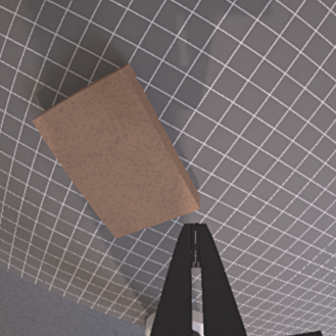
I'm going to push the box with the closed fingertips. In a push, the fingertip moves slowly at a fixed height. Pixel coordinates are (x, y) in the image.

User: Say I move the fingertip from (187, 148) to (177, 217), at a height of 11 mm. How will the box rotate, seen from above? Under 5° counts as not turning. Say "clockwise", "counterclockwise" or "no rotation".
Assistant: clockwise
